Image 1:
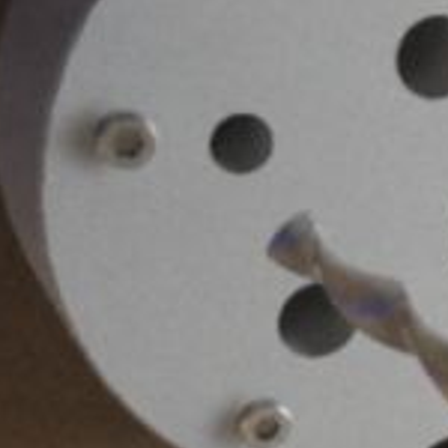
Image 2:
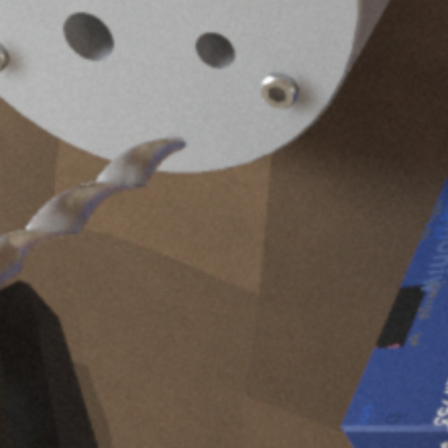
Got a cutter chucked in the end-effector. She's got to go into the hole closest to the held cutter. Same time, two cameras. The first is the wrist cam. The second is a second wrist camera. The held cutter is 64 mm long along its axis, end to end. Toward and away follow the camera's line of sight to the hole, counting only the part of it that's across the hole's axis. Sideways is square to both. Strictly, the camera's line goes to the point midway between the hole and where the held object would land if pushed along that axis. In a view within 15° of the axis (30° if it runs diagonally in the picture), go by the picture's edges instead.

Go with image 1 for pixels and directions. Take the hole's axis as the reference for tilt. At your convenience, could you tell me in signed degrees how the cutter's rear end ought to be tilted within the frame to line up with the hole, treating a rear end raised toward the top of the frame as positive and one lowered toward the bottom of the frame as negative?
+8°
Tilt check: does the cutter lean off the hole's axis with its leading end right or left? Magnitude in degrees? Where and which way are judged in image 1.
Left, 13°
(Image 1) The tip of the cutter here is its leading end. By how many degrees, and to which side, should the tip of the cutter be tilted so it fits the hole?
13° to the right
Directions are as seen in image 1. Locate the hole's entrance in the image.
x=241, y=143
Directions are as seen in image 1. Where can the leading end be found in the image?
x=288, y=234
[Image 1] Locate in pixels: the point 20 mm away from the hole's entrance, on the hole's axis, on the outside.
x=305, y=213
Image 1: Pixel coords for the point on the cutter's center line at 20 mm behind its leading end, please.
x=414, y=332
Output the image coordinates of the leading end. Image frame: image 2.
x=171, y=144
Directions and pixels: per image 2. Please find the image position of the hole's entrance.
x=215, y=50
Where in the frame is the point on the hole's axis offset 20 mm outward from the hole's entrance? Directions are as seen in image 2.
x=163, y=123
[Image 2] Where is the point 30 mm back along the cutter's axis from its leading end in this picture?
x=34, y=237
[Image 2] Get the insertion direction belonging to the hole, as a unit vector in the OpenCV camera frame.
[0.45, -0.64, 0.62]
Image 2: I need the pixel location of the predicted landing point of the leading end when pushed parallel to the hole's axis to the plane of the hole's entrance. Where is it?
x=232, y=55
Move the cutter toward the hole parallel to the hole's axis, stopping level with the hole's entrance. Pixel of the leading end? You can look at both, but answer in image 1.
x=214, y=149
